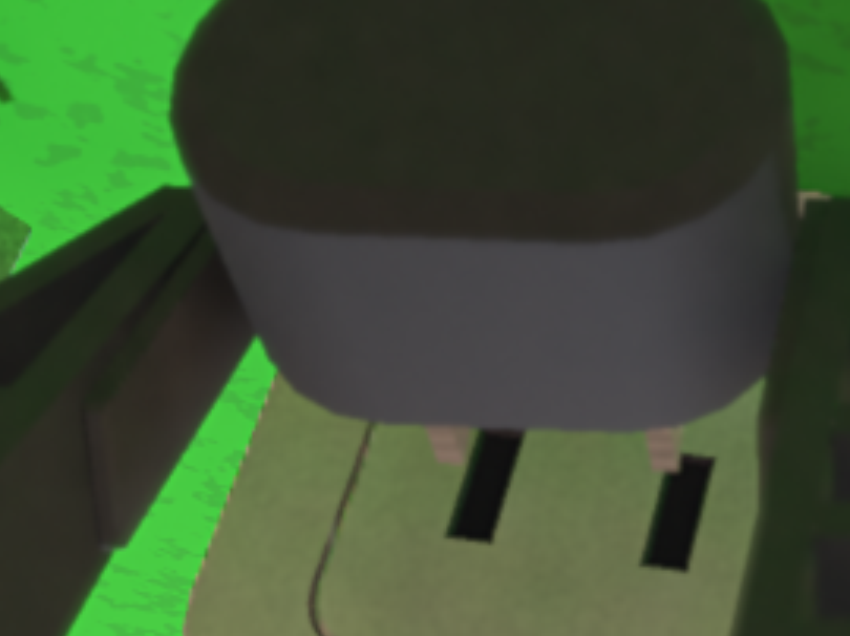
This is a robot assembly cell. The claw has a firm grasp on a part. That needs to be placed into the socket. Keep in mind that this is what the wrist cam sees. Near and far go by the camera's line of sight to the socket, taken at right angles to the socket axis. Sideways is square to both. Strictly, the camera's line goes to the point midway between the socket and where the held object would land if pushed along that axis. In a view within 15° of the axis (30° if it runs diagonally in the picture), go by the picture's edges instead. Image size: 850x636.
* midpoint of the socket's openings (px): (581, 496)
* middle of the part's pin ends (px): (566, 421)
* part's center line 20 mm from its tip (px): (525, 253)
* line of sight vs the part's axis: 27°
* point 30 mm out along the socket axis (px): (512, 255)
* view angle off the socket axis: 27°
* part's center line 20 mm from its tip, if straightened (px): (517, 248)
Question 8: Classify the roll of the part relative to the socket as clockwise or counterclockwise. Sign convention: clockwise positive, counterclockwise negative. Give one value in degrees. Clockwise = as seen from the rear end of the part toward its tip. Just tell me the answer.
-7
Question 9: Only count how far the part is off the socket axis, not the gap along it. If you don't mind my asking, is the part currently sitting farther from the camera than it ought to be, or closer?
closer
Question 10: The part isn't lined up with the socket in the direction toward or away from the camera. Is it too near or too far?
Too near
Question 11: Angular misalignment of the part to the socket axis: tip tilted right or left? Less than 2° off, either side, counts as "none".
none
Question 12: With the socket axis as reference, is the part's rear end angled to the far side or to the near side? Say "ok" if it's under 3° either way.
ok
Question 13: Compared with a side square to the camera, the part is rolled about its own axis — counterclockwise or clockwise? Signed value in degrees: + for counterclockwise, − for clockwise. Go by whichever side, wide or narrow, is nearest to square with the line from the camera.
-20
